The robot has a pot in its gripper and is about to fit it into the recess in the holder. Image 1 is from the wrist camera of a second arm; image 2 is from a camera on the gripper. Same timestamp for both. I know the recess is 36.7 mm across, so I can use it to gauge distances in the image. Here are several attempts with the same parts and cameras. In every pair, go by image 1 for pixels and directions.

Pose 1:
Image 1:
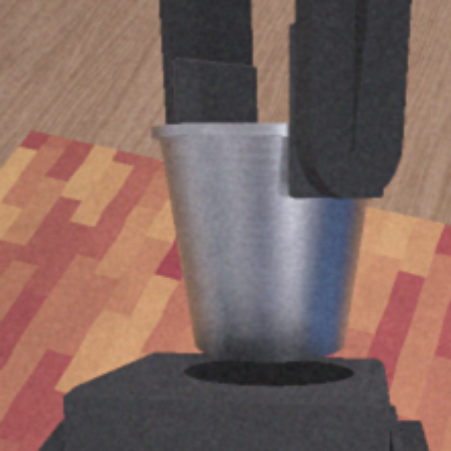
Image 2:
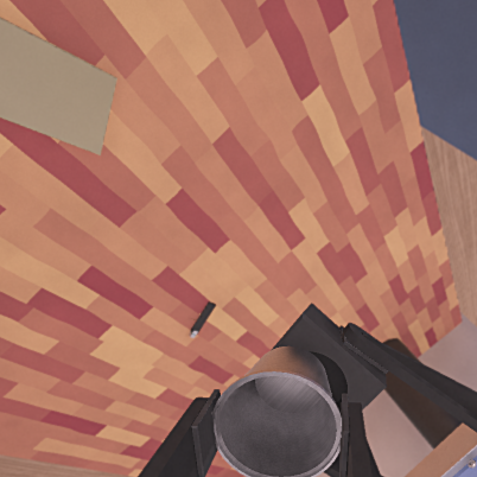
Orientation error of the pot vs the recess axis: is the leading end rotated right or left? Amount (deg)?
1° right
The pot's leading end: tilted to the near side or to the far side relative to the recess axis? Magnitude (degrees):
7° to the far side
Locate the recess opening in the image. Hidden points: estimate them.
(269, 370)

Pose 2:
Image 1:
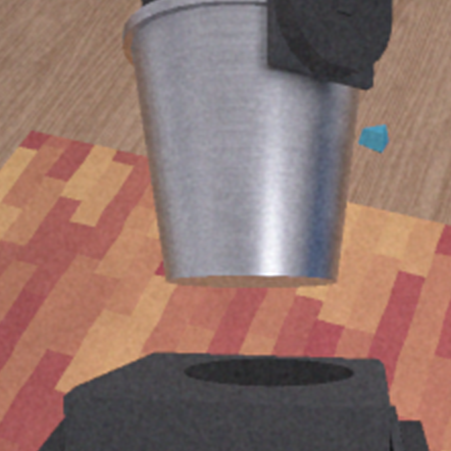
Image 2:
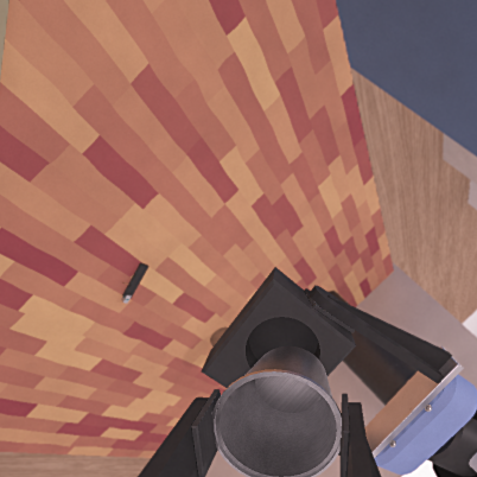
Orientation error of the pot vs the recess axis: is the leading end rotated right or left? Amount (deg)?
1° right
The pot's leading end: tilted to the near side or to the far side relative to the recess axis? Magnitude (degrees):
6° to the near side
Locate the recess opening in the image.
(269, 370)

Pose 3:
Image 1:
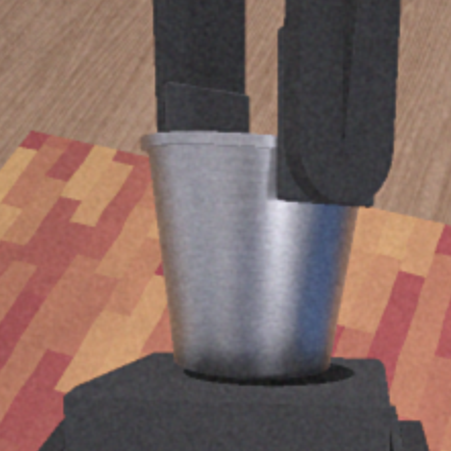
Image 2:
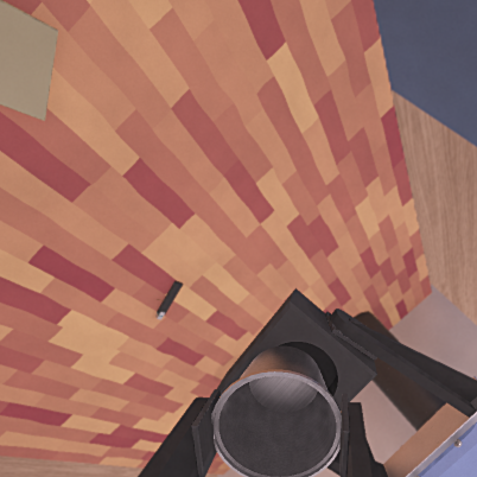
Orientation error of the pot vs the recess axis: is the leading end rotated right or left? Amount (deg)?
2° left
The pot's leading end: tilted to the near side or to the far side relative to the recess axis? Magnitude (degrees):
3° to the far side
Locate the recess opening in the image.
(269, 370)

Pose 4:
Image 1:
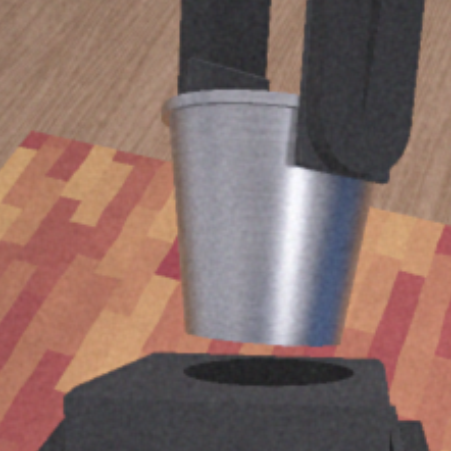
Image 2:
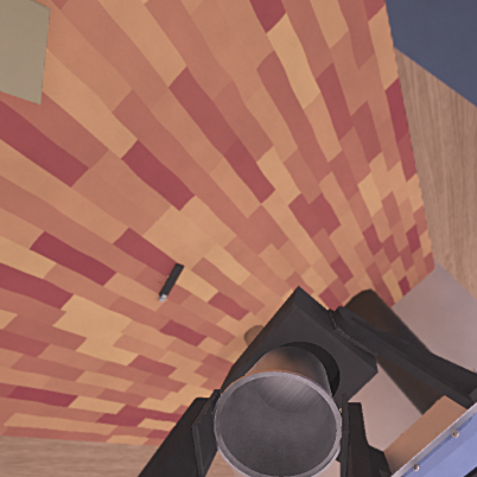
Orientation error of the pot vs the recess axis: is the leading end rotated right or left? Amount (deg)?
4° left
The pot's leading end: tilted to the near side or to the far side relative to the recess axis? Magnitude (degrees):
2° to the near side
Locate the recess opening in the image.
(269, 370)
